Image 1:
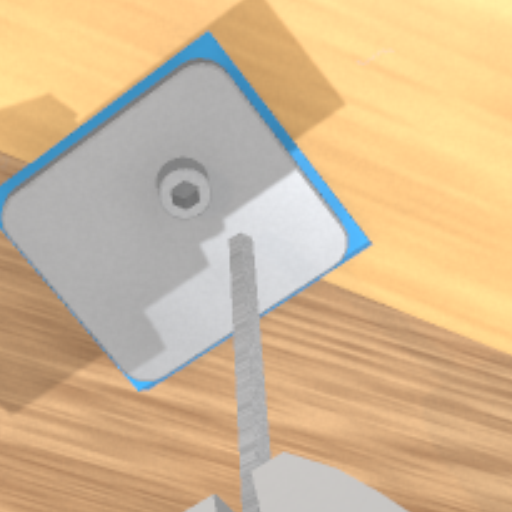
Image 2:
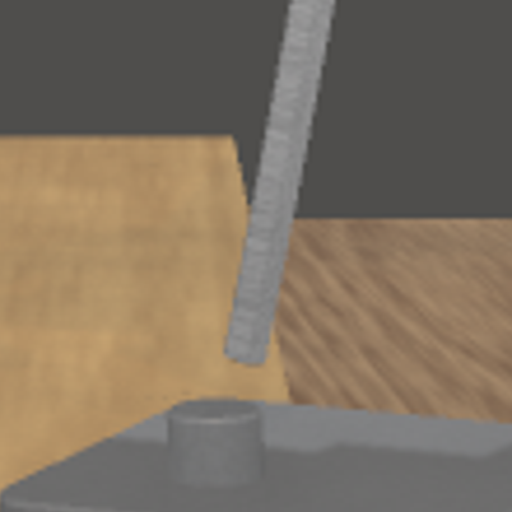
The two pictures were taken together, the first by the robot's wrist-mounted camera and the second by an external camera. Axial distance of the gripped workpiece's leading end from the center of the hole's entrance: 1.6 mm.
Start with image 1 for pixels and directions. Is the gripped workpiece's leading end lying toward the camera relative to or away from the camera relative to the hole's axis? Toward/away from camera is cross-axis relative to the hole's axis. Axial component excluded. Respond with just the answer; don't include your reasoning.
away
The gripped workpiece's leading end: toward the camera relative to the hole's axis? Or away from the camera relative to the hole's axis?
away
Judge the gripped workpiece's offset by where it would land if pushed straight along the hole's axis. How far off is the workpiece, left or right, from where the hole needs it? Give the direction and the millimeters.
5.8 mm right
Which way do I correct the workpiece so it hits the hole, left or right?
left
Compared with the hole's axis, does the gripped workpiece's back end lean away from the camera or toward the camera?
away
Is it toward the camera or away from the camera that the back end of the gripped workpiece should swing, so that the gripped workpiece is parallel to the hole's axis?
toward
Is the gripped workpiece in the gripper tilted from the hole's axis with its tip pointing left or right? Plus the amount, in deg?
right, 8°
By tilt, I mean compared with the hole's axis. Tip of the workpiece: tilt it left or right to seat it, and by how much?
Left by 8°
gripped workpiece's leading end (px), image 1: [241, 242]
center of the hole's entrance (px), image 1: [185, 195]
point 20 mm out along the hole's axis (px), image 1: [198, 250]
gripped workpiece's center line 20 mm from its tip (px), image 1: [247, 332]
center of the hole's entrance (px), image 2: [214, 408]
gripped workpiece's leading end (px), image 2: [244, 359]
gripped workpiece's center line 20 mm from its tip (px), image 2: [287, 130]
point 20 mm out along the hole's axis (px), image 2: [202, 169]
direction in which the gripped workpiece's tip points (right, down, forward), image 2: [-0.16, 0.98, 0.14]
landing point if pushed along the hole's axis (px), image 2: [244, 379]
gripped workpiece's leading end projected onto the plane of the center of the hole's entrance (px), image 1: [239, 238]
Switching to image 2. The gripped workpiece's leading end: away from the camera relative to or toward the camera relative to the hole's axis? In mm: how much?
away, 10.1 mm
